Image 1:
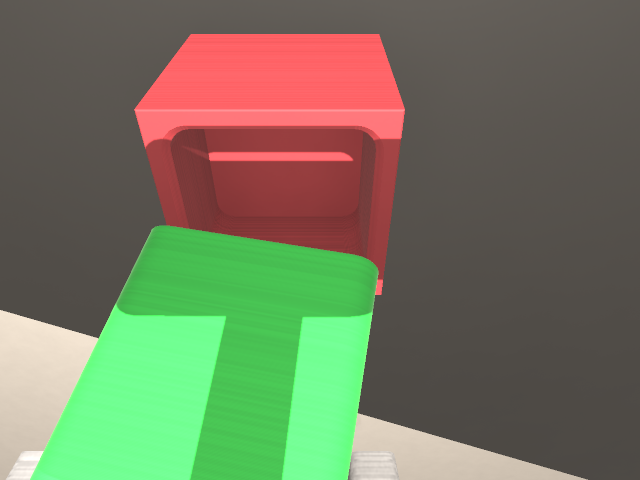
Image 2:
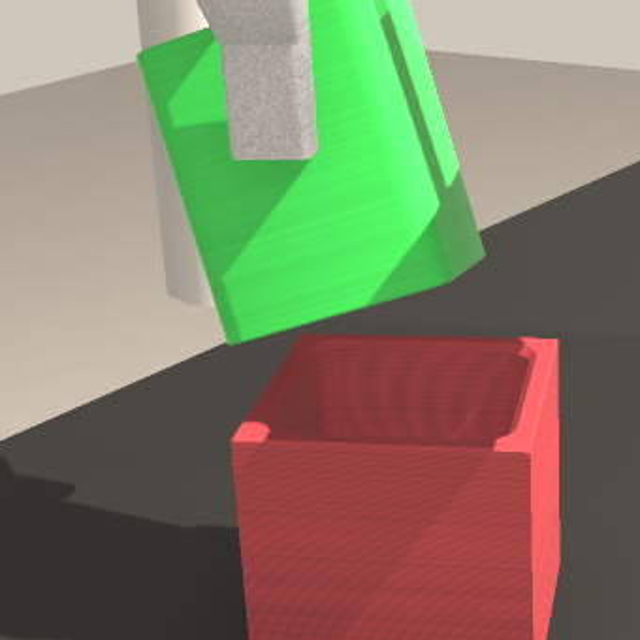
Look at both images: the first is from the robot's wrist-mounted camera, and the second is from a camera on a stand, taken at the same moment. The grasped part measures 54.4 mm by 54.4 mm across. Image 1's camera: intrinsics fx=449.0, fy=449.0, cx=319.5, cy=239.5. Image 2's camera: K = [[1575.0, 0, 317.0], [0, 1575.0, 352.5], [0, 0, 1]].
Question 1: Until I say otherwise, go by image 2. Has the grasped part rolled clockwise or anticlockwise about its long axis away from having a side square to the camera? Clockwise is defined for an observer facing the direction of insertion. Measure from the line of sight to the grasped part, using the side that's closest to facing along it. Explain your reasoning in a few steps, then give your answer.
Across its leading end, its midline runs from [257, 329] to [470, 267]
Square to the camera, that would run from [251, 333] to [472, 264]
So it's rolled about 16° clockwise
Final answer: clockwise

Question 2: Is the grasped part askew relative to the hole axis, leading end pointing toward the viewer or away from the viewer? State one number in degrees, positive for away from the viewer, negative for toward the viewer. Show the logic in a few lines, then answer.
If it were straight, the grasped part would be seen about 71° from end-on
It's seen about 86° from end-on
Its tail end leans 86 - 71 = 15° away from the viewer, so its leading end points toward the viewer
Final answer: -15

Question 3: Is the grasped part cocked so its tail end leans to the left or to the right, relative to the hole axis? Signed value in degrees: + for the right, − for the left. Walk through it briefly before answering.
Leading end at [361, 299]
30 mm back along its center line: [323, 177]
If it were straight, that would be at [354, 175]
The difference has a component of 31.5 px to the left
At about 4.31 px/mm, that's 31.5 / 4.31 = 7.3 mm
Its tail end leans asin(7.3 / 30) = 14° that way, so its leading end points to the right
Final answer: -14

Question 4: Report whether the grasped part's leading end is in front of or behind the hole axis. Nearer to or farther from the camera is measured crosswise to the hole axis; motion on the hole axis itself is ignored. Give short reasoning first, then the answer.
Image 2: leading end at [361, 299], hole at [403, 385]
Image 1: leading end at [272, 293], hole at [277, 218]
Let g be the gap along the axis, d the offset away from image 2's camera, and s the offset to the right in image 2
s ≈ -8.9 mm
In image 2 it looks 20.9 mm out along the axis: 0.92 g + 0.39 d = 20.9
In image 1 it looks 1.1 mm across the axis (right is positive): -0.93 d - 0.35 s = 1.1
Solving: g = 21.8 mm, d = 2.2 mm
Final answer: behind
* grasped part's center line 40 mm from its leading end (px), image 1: [227, 451]
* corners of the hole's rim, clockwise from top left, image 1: [163, 132], [378, 132], [364, 283], [200, 283]
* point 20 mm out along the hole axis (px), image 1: [272, 264]
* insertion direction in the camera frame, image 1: [0.00, -0.64, 0.77]
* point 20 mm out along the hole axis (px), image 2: [400, 307]
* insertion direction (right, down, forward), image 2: [0.06, 0.93, 0.36]
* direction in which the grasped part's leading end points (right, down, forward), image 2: [0.30, 0.95, 0.09]
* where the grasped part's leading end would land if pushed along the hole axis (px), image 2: [366, 384]
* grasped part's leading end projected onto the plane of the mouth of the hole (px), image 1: [278, 241]
